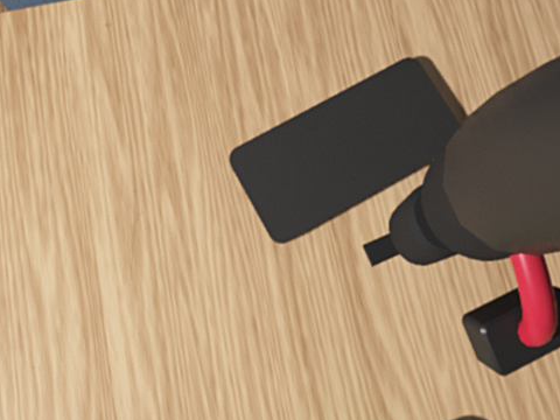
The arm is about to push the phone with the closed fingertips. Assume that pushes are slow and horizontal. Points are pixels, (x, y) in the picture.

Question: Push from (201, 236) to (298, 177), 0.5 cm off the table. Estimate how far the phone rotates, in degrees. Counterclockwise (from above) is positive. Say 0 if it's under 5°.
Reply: 0
